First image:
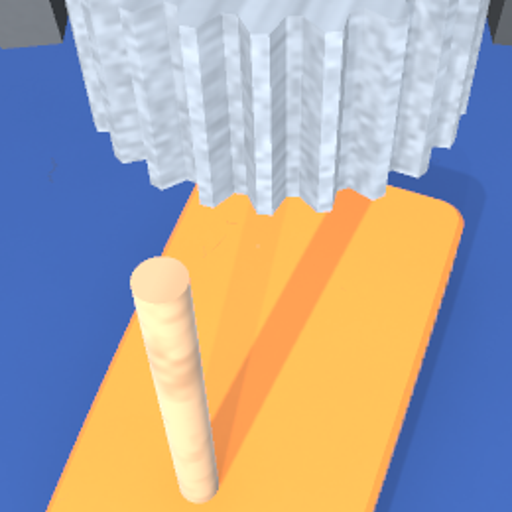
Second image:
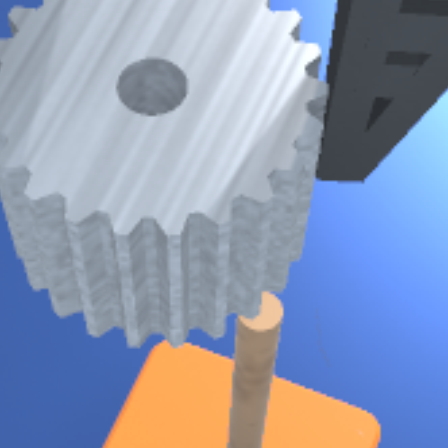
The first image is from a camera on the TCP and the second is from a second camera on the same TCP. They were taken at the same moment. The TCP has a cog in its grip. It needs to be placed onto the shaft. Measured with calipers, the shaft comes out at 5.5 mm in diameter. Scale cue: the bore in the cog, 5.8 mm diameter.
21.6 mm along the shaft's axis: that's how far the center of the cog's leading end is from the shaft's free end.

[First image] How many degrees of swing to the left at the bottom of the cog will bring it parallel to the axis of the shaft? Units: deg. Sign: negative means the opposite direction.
0
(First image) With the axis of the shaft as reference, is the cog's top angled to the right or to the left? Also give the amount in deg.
0°
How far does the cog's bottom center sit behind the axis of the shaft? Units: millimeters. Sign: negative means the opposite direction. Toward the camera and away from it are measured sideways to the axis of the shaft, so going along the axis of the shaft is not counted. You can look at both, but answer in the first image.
+3
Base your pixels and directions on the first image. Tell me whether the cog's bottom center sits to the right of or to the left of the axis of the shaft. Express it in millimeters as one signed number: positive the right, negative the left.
+11
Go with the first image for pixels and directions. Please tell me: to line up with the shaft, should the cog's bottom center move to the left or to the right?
Left
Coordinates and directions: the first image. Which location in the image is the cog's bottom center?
[277, 76]
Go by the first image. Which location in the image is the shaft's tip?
[159, 279]
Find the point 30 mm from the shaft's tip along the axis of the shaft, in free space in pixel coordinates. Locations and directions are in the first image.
[112, 39]
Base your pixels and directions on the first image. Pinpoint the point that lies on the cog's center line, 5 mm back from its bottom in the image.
[277, 29]
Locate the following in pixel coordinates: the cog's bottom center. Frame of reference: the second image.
[159, 219]
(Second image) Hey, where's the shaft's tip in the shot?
[260, 310]
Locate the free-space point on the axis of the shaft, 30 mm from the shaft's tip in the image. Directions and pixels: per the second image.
[281, 126]
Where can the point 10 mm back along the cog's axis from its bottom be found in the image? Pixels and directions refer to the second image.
[155, 145]
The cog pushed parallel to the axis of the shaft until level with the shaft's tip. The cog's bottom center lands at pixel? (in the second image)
[165, 336]
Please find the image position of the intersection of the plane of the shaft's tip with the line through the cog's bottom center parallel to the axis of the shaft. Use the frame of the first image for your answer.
[279, 240]
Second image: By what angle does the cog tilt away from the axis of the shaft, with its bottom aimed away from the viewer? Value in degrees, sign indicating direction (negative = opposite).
0
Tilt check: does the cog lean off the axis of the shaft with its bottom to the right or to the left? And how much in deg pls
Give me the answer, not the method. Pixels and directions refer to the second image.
0°
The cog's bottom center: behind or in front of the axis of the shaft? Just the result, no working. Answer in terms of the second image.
In front
